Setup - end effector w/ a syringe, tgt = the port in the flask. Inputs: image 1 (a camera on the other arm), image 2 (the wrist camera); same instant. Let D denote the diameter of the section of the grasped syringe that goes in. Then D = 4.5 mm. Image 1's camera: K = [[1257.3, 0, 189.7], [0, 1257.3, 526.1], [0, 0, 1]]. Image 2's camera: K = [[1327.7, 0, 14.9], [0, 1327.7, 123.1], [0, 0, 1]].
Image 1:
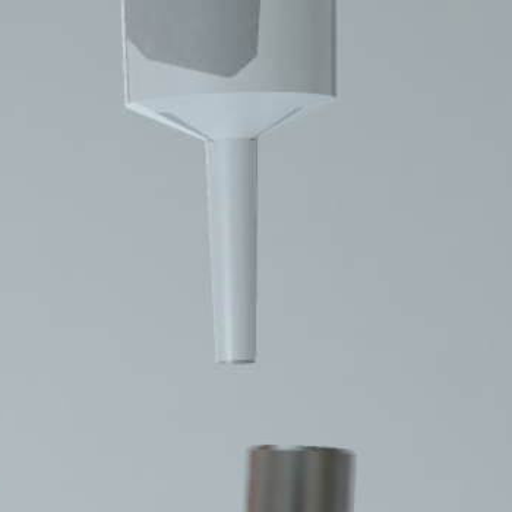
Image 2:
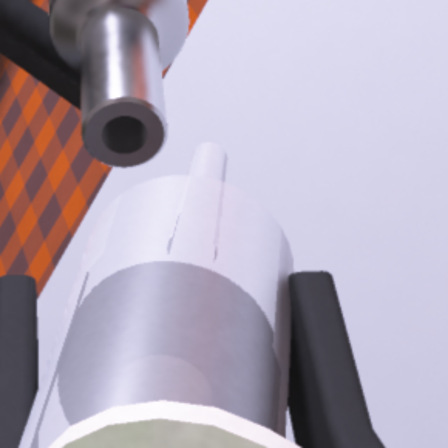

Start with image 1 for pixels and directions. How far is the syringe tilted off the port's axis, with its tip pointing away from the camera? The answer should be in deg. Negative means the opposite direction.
13

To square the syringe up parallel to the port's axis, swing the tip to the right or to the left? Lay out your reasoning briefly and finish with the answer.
Tip at (236, 362)
20 mm back along its center line: (231, 130)
If it were straight, that would be at (246, 139)
The difference has a component of 14.0 px to the left
At about 11.32 px/mm, that's 14.0 / 11.32 = 1.2 mm
Its tail end leans asin(1.2 / 20) = 3° that way, so its tip points to the right
Final answer: left

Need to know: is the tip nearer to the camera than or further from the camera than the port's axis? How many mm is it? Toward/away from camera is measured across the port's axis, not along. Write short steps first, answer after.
Image 1: tip at (236, 362), port at (300, 448)
Image 2: tip at (209, 158), port at (124, 135)
Let g be the gap along the axis, d the offset away from image 1's camera, and s the offset to the right in image 1
s ≈ -6.0 mm
In image 1 it looks 7.5 mm out along the axis: 1.0 g - 0.05 d = 7.5
In image 2 it looks 8.6 mm across the axis (right is positive): 0.86 d - 0.51 s = 8.6
Solving: g = 7.8 mm, d = 6.4 mm
Final answer: further, 6.4 mm

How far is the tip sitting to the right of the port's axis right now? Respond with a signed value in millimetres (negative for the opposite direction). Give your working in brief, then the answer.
Tip at (236, 362), port at (300, 448)
Gap along the axis ≈ 7.9 mm
Pushed straight in, it lands at (231, 449)
Its miss has a component of 68.8 px to the left
Scale that way ≈ 11.43 px/mm
Offset = 68.8 / 11.43 = 6.0 mm
Final answer: -6.0
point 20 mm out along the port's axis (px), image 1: (312, 212)
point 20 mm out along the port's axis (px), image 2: (131, 251)
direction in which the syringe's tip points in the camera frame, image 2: [0.21, -0.41, 0.89]
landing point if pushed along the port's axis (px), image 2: (203, 115)

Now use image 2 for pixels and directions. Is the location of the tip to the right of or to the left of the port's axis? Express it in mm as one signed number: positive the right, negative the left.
8.7

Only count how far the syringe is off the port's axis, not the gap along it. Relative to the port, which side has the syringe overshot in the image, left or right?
Right
